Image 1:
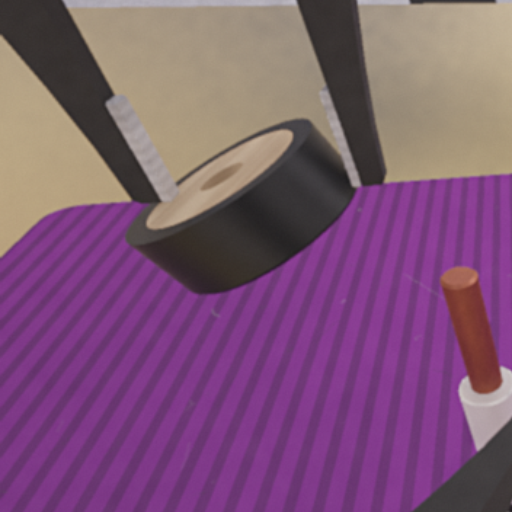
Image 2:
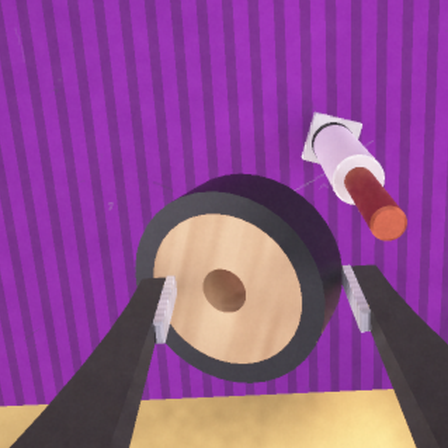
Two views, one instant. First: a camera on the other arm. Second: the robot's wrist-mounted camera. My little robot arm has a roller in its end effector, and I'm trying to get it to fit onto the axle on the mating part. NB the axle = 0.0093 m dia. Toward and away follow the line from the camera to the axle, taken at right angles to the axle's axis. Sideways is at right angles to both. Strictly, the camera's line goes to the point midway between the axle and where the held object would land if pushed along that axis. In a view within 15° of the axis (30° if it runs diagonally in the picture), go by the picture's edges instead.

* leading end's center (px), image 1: [278, 229]
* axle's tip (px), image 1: [458, 275]
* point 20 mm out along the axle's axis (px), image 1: [440, 207]
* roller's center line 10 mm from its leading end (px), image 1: [240, 193]
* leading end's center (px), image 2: [251, 263]
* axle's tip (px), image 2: [389, 224]
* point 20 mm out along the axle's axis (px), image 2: [410, 255]
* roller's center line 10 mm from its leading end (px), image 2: [233, 281]
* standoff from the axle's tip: 0.0183 m
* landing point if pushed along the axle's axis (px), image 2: [250, 234]
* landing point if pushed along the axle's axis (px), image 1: [308, 292]
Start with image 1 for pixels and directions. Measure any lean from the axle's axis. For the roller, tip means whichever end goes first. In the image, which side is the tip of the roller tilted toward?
Right
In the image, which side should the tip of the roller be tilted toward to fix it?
Left
